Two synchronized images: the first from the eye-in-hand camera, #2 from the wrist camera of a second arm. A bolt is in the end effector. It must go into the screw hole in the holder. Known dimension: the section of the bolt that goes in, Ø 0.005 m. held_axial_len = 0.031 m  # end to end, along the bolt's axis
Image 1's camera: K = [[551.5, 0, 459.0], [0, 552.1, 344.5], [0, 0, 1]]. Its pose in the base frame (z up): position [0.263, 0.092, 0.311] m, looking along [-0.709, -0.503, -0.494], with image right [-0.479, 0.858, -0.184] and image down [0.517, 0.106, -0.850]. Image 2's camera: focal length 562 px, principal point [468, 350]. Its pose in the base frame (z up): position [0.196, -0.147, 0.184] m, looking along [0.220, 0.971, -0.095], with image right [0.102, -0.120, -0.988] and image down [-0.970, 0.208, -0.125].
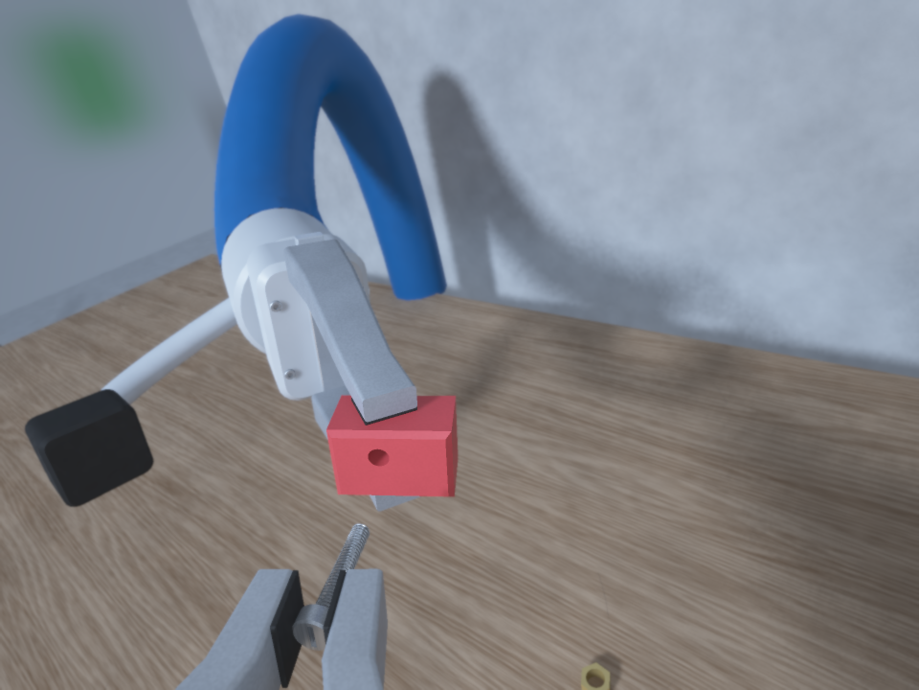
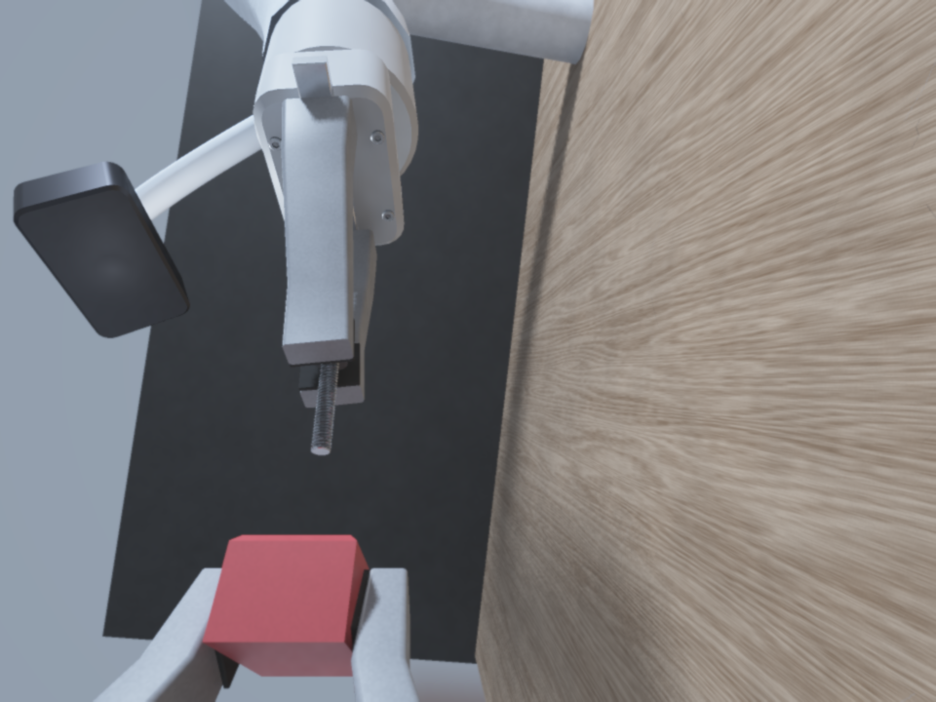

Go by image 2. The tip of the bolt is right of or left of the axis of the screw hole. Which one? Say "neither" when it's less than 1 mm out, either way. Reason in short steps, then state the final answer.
Tip at [320, 451], screw hole at [293, 557]
Gap along the axis ≈ 26.7 mm
Pushed straight in, it lands at [301, 557]
Its miss has a component of 8.1 px right
Scale that way ≈ 4.57 px/mm
Offset = 8.1 / 4.57 = 1.8 mm
So: right

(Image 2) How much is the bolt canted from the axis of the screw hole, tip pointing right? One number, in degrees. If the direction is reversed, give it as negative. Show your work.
Tip at [320, 451]
20 mm back along its center line: [328, 382]
If it were straight, that would be at [332, 387]
The difference has a component of 5.1 px left
At about 3.72 px/mm, that's 5.1 / 3.72 = 1.4 mm
Its tail end leans asin(1.4 / 20) = 4° that way, so its tip points right
So: 4

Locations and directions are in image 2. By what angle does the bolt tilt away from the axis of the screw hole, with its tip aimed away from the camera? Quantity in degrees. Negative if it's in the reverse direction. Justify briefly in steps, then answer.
Tip at [320, 451]
20 mm back along its center line: [328, 382]
If it were straight, that would be at [332, 387]
The difference has a component of 4.5 px toward the camera
At about 2.03 px/mm, that's 4.5 / 2.03 = 2.2 mm
Its tail end leans asin(2.2 / 20) = 6° that way, so its tip points away from the camera
So: 6
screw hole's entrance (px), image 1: [378, 457]
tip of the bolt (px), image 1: [361, 530]
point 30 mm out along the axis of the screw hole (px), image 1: [356, 535]
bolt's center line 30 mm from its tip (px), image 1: [313, 634]
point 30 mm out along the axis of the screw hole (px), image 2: [315, 439]
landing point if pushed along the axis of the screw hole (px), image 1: [380, 462]
